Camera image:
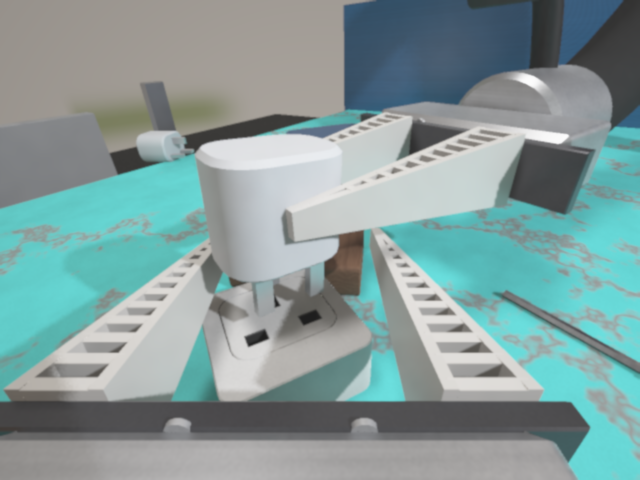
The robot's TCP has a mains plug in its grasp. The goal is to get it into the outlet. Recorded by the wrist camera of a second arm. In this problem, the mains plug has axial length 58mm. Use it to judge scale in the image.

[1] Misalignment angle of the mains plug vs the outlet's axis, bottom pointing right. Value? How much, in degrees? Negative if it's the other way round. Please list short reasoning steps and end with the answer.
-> Bottom at (279, 289)
50 mm back along its center line: (271, 169)
If it were straight, that would be at (262, 172)
The difference has a component of 9.8 px right
At about 3.03 px/mm, that's 9.8 / 3.03 = 3.2 mm
Its top leans asin(3.2 / 50) = 4° that way, so its bottom points left
So: -4
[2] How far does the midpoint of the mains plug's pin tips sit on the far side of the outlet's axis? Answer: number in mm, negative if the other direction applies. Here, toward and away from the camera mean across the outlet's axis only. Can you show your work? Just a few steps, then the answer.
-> Bottom at (279, 289), outlet at (276, 311)
Gap along the axis ≈ 7.8 mm
Pushed straight in, it lands at (281, 304)
Its miss has a component of 6.8 px to the far side
Scale that way ≈ 1.63 px/mm
Offset = 6.8 / 1.63 = 4.2 mm
So: +4.2
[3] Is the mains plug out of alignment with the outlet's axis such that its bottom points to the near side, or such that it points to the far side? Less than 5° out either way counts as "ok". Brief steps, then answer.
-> Bottom at (279, 289)
50 mm back along its center line: (271, 169)
If it were straight, that would be at (262, 172)
The difference has a component of 1.5 px to the far side
At about 0.94 px/mm, that's 1.5 / 0.94 = 1.6 mm
Its top leans asin(1.6 / 50) = 2° that way, so its bottom points to the near side
So: ok
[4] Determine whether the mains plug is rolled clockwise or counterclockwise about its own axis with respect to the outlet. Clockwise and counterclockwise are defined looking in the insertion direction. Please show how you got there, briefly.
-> Across its bottom, its midline runs from (246, 301) to (308, 278)
Matched to the outlet, that would run from (245, 299) to (310, 281)
So it's rolled about 8° counterclockwise
So: Counterclockwise
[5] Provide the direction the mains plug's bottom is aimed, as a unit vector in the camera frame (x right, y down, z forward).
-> [-0.01, 0.88, 0.47]
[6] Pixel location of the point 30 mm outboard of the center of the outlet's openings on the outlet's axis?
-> (266, 250)
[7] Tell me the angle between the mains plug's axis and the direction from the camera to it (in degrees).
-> 53°
